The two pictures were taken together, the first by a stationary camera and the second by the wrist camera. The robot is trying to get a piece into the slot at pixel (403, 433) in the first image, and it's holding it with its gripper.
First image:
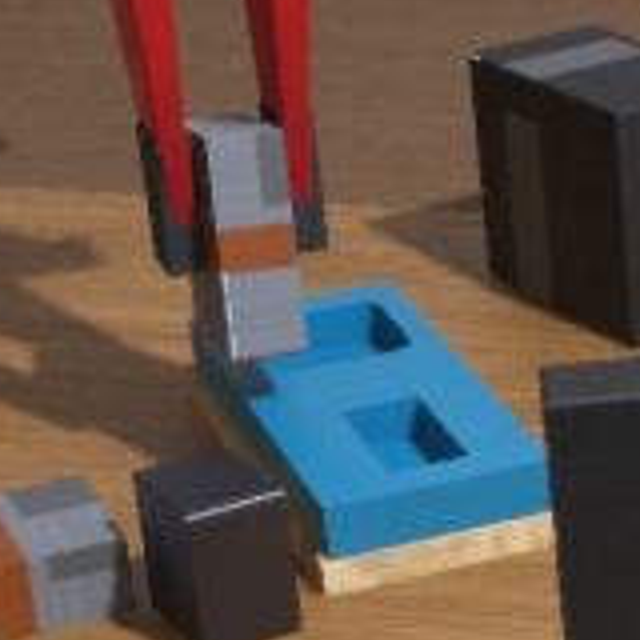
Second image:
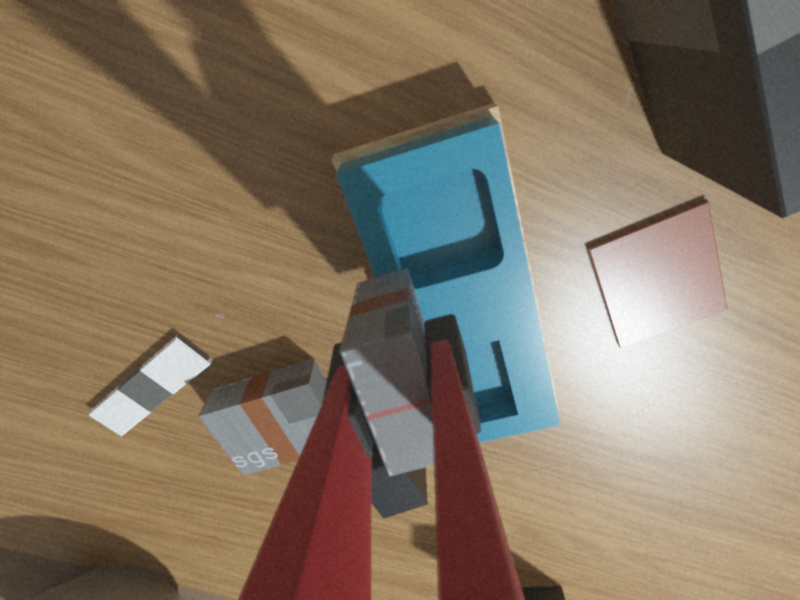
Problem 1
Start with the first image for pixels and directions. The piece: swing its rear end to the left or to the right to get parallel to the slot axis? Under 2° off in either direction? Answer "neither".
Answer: neither
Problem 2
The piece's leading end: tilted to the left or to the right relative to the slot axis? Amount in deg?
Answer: 1° left
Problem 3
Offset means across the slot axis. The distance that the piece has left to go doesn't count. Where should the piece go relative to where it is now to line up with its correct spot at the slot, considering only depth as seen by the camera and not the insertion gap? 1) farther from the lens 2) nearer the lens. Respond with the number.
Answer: 2
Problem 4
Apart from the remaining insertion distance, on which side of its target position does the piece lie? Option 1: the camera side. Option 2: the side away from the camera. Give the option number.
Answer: 2
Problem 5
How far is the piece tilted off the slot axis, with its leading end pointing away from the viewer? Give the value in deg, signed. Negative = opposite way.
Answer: -10
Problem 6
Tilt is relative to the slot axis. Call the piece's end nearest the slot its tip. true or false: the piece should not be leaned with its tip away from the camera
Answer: false
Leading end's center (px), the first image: (251, 343)
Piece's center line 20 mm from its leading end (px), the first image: (240, 251)
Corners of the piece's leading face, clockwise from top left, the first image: (199, 335), (268, 325), (305, 352), (233, 362)
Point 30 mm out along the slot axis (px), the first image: (388, 298)
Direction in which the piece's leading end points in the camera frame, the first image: [0.06, 0.97, 0.24]
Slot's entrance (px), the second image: (486, 384)
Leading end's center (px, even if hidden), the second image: (399, 325)
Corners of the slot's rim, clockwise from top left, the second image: (451, 351), (499, 339), (518, 414), (474, 424)
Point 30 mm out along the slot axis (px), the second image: (500, 447)
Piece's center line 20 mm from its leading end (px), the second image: (399, 354)
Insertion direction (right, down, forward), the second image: [0.00, -0.50, 0.87]
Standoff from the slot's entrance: 10.2 mm
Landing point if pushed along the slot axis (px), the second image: (399, 309)
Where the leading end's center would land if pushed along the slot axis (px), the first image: (257, 387)
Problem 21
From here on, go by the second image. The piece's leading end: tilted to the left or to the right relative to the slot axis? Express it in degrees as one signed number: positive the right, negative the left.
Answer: -1
